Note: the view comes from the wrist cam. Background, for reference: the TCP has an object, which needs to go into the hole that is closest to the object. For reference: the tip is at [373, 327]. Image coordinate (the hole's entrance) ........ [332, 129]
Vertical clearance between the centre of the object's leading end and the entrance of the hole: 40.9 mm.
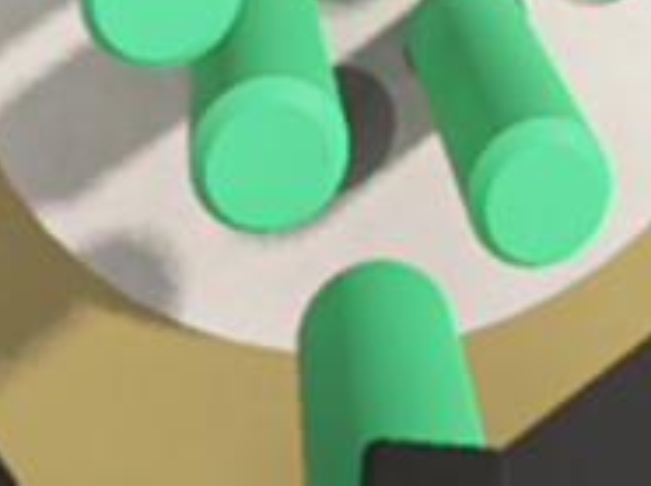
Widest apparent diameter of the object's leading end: 129 px
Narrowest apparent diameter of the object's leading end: 115 px
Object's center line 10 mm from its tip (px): [382, 390]
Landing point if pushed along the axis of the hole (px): [331, 130]
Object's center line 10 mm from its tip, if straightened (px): [387, 392]
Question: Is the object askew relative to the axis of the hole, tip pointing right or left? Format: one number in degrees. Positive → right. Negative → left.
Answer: 2
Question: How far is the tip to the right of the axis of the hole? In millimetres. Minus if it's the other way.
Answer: -0.2
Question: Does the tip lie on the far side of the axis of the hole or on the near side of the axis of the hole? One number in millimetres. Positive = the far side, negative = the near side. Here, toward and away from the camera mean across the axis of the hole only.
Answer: 0.1
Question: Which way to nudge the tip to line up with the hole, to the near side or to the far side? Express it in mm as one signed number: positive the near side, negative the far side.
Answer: 0.1
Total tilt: 3 deg
